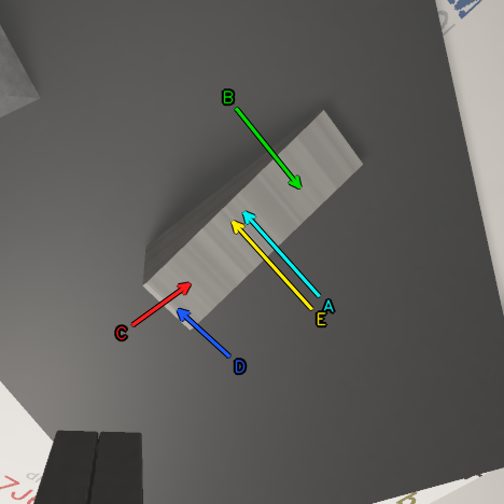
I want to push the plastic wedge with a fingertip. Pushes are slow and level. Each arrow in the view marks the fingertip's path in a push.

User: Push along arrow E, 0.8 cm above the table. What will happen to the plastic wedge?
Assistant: It slides, and turns counterclockwise by about 30° (seen from above).
